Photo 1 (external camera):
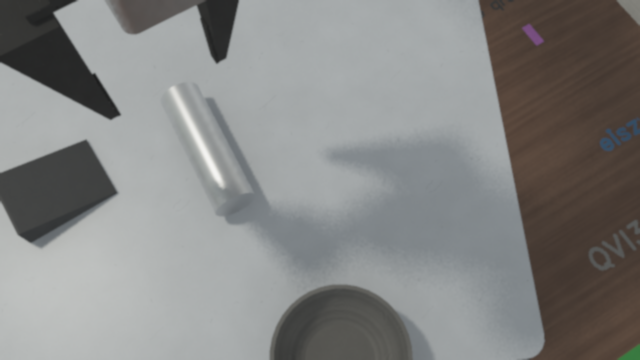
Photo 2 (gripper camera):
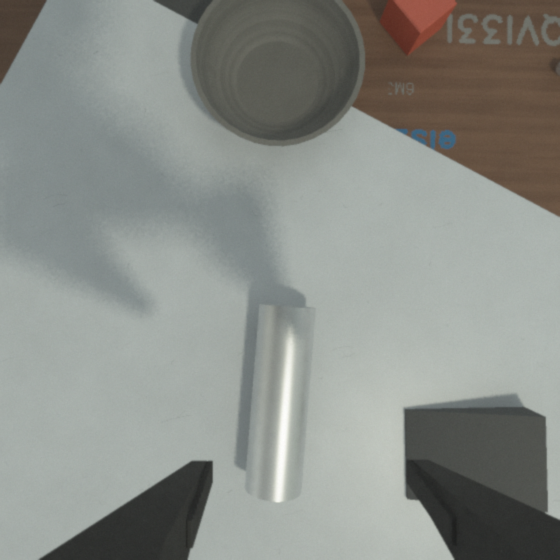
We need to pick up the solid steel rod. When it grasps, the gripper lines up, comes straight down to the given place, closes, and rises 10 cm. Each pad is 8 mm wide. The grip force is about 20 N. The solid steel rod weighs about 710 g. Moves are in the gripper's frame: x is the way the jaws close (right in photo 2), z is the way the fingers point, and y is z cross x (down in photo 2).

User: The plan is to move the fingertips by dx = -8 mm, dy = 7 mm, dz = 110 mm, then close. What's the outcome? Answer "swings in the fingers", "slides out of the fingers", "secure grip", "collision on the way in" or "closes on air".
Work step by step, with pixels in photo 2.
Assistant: Open fingertips: [222, 408] and [337, 407]
Their height above the table: 15 mm
Way in: clear.
The fingers overlap it by 18 mm from their tips.
Width at the pads: 33 mm
Once gripped, the pads press on it about 5° from head-on.
Weight: about 710 g
Center of mass: [280, 396], 7 mm horizontally from the middle of where it's gripped
The pads can hold that.
Answer: secure grip
